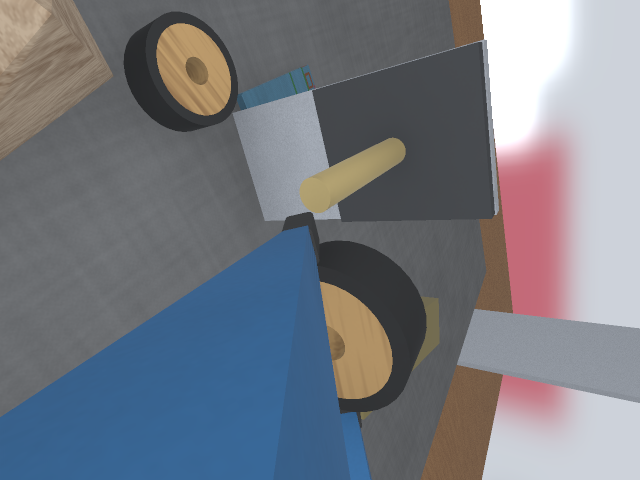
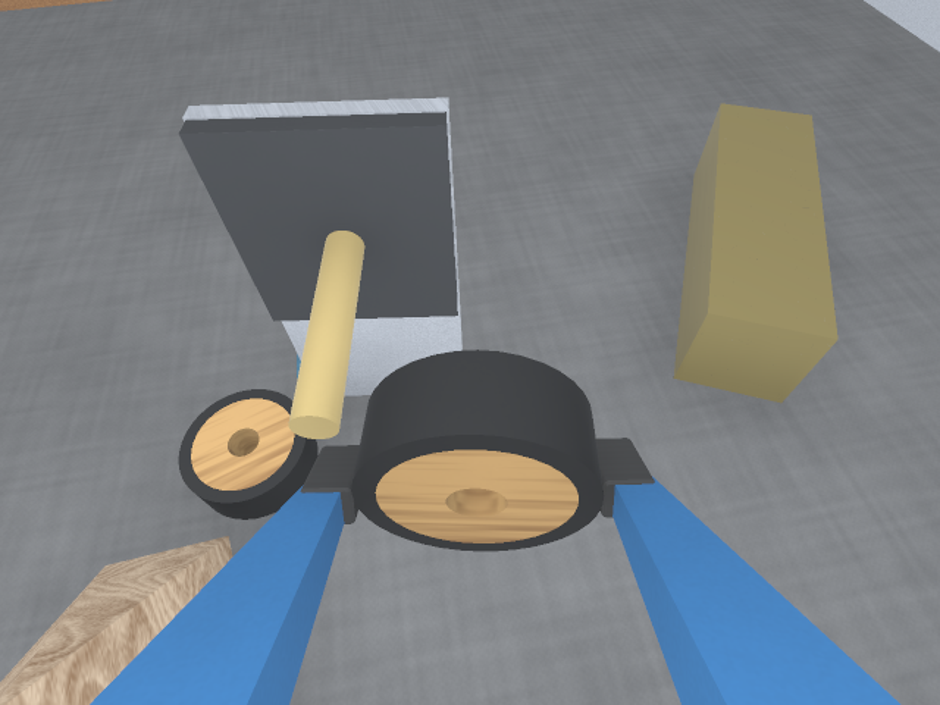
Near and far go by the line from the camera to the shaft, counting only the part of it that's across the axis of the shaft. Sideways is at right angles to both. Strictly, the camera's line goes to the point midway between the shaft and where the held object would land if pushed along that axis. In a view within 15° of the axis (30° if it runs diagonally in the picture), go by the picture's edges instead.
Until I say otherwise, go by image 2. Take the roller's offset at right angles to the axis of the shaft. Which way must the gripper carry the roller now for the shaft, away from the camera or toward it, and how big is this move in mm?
Away from the camera, 11.0 mm.
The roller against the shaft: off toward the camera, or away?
toward the camera
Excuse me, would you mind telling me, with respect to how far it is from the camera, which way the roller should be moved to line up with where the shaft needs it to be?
Farther from the camera
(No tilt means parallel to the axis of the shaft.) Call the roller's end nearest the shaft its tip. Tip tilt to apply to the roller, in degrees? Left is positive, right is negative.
+4°
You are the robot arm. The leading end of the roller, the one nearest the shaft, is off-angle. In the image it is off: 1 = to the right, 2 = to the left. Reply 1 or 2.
1
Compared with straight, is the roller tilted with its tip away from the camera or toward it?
It's tilted with its tip away from the camera.
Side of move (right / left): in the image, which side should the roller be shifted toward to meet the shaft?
Left
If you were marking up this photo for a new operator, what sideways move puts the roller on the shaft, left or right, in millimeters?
Left, 31.6 mm
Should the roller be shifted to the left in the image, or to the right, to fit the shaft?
It should be shifted to the left.
